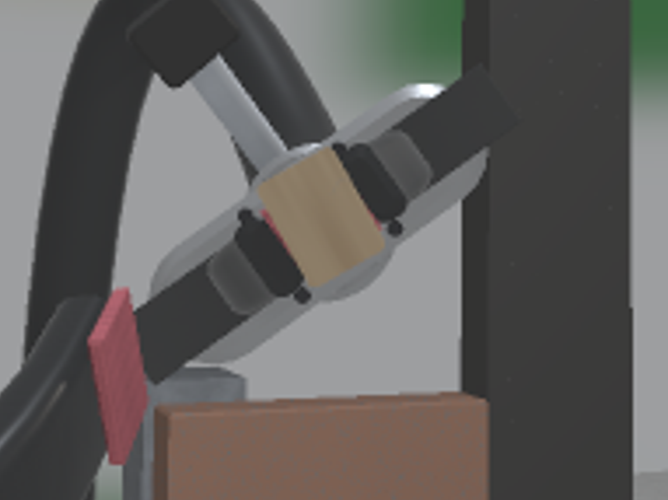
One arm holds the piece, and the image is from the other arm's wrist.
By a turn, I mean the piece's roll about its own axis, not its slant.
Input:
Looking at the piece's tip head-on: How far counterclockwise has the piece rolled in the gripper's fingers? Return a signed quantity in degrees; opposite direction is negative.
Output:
-6

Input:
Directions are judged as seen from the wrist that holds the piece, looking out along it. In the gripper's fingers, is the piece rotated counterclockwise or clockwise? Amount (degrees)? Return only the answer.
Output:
counterclockwise, 6 degrees
